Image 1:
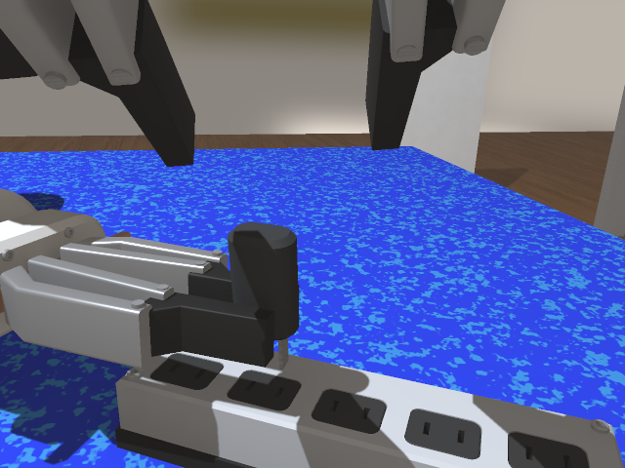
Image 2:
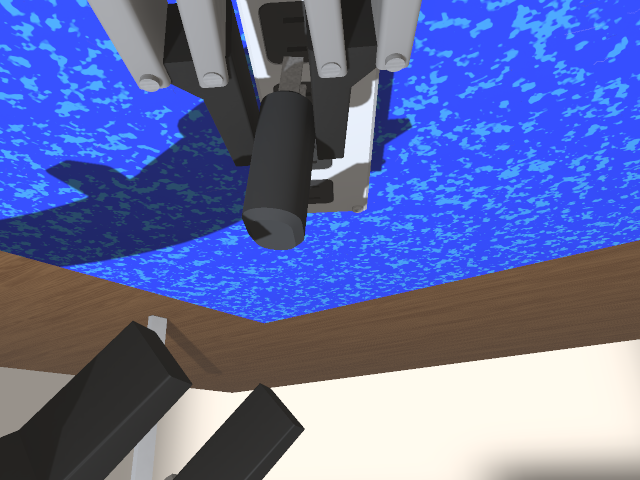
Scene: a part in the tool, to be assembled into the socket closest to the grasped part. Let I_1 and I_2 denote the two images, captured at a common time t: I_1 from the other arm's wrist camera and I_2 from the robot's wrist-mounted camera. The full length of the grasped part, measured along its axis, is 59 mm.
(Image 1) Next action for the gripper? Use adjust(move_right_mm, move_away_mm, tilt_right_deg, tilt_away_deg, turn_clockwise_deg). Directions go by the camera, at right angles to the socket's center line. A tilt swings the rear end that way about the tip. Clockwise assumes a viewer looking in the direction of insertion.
adjust(-2.0, 1.0, 3, 6, 0)
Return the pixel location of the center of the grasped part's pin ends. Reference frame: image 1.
(269, 362)
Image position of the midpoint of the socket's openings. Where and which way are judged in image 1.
(264, 389)
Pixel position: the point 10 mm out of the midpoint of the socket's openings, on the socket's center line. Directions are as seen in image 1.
(264, 368)
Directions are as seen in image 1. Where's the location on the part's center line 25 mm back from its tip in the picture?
(266, 310)
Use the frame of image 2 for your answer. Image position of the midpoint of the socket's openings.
(294, 35)
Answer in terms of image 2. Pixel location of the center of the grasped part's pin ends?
(295, 71)
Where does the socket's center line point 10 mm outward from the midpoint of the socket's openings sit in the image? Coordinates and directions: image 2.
(295, 58)
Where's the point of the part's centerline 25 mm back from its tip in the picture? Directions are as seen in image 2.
(286, 134)
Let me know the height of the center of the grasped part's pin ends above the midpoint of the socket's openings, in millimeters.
13.8 mm
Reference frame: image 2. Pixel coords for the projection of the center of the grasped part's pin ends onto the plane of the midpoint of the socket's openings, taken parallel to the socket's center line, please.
(295, 40)
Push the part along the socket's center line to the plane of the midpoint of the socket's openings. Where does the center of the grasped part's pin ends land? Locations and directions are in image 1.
(269, 390)
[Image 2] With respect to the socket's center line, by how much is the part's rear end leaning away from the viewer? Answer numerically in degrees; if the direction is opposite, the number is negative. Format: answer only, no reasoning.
0
